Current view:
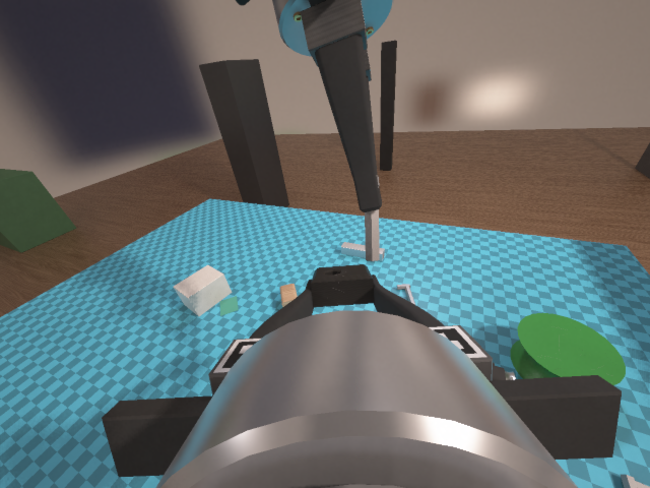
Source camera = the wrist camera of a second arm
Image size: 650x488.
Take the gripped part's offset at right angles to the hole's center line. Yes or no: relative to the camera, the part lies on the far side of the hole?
Yes
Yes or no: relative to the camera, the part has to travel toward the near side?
Yes
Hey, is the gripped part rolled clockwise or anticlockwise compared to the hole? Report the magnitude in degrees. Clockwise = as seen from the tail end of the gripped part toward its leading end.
Can't tell exactly from this view: somewhere between 18.0° clockwise and 13.0° anticlockwise. I'd look again from closer, or from another side.
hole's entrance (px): (332, 272)
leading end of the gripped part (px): (372, 260)
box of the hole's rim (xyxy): [324, 269, 339, 274]
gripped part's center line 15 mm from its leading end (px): (372, 236)
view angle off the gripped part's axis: 76.2°
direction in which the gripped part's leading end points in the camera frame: [0.05, 0.98, 0.18]
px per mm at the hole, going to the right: 1.7
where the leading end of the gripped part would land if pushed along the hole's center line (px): (372, 263)
